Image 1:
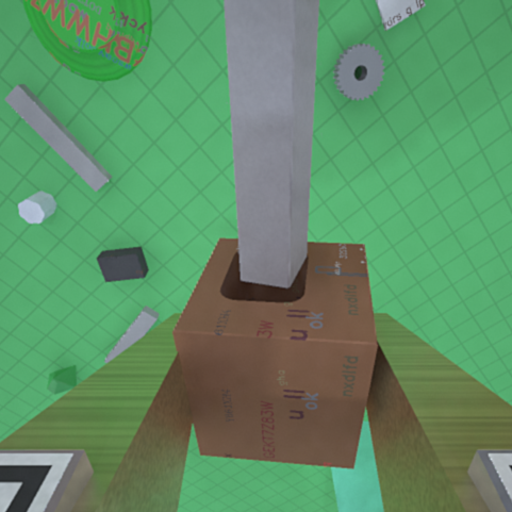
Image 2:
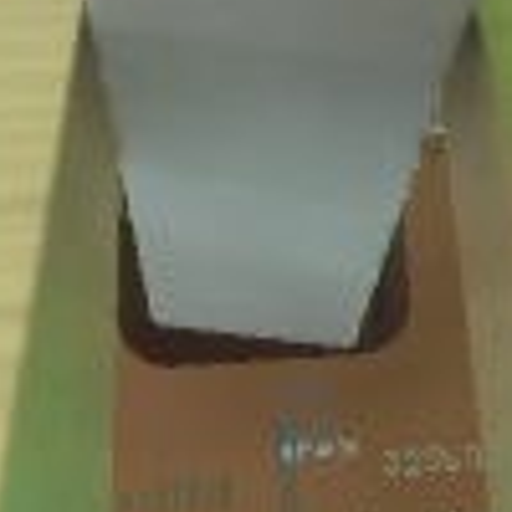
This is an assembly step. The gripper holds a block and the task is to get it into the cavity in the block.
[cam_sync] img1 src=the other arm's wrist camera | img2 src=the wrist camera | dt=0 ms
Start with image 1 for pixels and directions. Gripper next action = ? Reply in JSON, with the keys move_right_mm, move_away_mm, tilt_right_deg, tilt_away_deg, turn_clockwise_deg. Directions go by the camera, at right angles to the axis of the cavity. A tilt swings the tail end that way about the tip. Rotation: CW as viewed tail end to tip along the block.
{"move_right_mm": -1.9, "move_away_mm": 0.2, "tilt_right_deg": -1, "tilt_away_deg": -2, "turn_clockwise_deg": -11}
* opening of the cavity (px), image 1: [266, 272]
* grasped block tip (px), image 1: [275, 267]
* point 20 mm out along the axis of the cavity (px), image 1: [263, 178]
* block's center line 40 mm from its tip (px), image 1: [274, 33]
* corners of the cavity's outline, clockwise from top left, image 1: [237, 247], [309, 250], [303, 304], [215, 299]
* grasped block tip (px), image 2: [261, 266]
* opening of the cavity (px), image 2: [259, 246]
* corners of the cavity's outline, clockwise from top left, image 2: [109, 145], [394, 126], [415, 350], [117, 371]
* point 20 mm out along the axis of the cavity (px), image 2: [252, 176]
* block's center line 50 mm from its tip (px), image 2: [275, 55]
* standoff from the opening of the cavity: 1.4 mm
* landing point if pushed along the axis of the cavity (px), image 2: [261, 270]
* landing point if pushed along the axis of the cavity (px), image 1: [275, 272]
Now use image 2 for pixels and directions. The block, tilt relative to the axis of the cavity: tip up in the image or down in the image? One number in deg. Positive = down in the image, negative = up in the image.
0
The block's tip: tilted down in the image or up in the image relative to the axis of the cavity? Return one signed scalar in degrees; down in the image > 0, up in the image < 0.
0
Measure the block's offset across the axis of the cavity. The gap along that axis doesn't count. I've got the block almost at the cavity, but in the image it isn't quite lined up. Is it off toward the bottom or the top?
bottom
